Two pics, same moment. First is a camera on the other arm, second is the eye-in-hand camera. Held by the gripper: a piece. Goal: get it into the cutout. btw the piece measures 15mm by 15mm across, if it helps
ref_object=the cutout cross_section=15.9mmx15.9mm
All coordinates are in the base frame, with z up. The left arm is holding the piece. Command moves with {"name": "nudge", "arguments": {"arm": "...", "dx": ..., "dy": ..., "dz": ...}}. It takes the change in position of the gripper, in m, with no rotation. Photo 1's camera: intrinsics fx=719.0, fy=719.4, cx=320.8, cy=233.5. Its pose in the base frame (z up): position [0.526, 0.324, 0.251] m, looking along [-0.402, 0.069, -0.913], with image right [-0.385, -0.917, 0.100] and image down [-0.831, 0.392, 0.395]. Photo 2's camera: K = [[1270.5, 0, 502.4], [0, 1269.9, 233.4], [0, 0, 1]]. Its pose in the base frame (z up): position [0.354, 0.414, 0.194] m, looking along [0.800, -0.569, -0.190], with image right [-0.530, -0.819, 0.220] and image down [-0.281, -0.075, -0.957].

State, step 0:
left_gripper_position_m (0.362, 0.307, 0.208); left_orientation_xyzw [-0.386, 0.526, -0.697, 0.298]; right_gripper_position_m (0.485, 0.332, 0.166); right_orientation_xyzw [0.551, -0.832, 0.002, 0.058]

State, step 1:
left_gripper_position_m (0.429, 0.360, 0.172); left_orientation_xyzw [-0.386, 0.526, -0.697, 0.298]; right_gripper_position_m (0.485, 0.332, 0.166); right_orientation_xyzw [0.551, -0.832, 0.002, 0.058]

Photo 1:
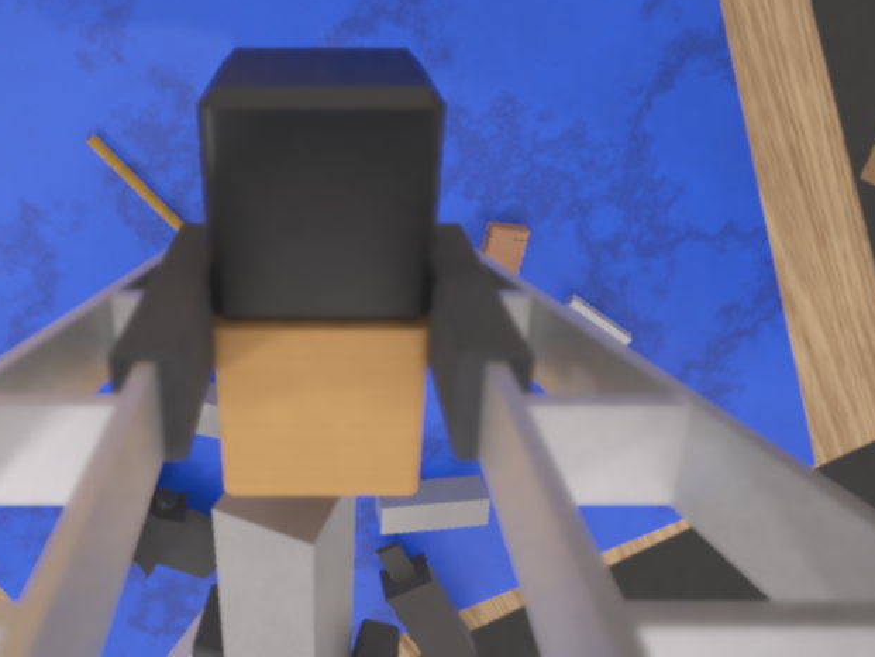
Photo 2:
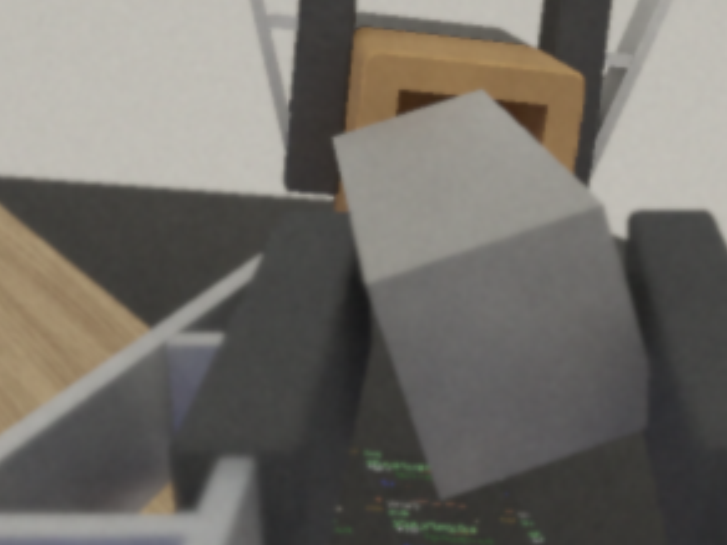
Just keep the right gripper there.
{"name": "nudge", "arguments": {"arm": "right", "dx": 0.000, "dy": 0.000, "dz": 0.000}}

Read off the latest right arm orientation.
[0.551, -0.832, 0.002, 0.058]

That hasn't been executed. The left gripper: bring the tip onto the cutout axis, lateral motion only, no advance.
{"name": "nudge", "arguments": {"arm": "left", "dx": -0.002, "dy": -0.004, "dz": 0.000}}
